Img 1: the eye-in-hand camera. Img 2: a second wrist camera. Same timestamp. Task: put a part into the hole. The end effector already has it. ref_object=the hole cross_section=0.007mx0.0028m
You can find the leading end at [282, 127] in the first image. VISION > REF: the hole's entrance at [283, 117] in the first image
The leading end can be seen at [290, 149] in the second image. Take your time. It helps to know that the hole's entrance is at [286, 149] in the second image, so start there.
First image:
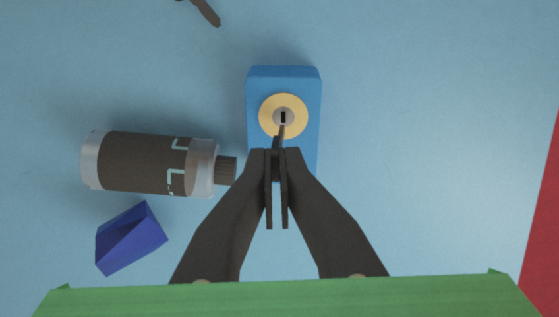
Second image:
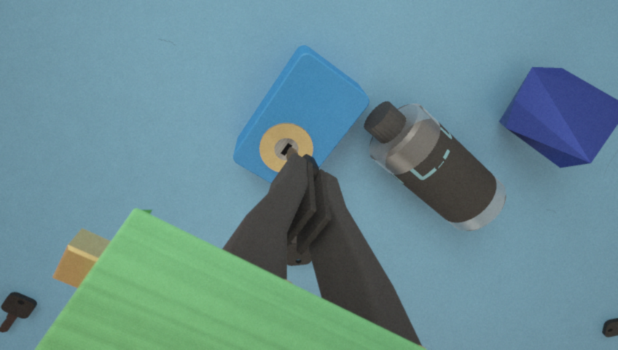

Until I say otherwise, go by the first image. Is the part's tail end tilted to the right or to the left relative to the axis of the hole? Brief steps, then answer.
Leading end at [282, 127]
30 mm back along its center line: [276, 157]
If it were straight, that would be at [282, 154]
The difference has a component of 5.9 px to the left
At about 2.15 px/mm, that's 5.9 / 2.15 = 2.7 mm
Its tail end leans asin(2.7 / 30) = 5° that way, so its leading end points to the right
Final answer: left
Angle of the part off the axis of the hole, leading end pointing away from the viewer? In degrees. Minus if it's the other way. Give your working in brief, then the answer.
If it were straight, the part would be seen about 24° from end-on
It's seen about 28° from end-on
Its tail end leans 28 - 24 = 4° away from the viewer, so its leading end points toward the viewer
Final answer: -4
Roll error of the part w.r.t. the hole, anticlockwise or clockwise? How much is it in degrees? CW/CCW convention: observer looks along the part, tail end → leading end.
anticlockwise, 2°
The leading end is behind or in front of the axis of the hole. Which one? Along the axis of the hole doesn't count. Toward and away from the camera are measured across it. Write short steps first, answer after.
The first image: leading end at [282, 127], hole at [283, 117]
The second image: leading end at [290, 149], hole at [286, 149]
Let g be the gap along the axis, d the offset away from the first image's camera, and s the offset to the right in the first image
s ≈ -0.1 mm
In the first image it looks 5.6 mm out along the axis: 0.38 g + 0.93 d = 5.6
In the second image it looks 0.3 mm out along the axis: 0.4 g - 0.73 d - 0.56 s = 0.3
Solving: g = 6.6 mm, d = 3.3 mm
Final answer: behind
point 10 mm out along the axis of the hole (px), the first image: [283, 124]
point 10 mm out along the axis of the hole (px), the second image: [286, 157]
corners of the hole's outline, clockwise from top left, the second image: [288, 142], [292, 145], [284, 156], [280, 153]
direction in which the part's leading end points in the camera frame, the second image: [-0.18, -0.46, 0.87]
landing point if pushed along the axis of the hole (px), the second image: [290, 144]
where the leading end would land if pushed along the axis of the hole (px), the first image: [283, 122]
